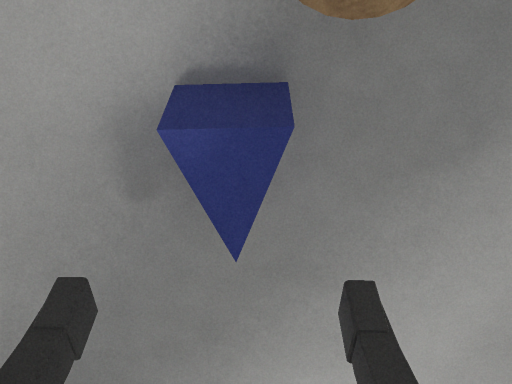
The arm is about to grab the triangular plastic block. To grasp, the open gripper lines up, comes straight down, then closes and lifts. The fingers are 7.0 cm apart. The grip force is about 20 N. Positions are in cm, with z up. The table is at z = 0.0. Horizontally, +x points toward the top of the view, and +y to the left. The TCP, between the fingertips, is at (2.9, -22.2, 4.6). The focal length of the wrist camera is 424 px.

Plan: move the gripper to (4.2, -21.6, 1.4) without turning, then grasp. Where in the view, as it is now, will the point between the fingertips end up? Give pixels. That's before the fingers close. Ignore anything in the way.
(205, 193)

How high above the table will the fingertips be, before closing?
1.4 cm

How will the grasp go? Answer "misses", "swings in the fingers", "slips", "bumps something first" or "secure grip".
secure grip
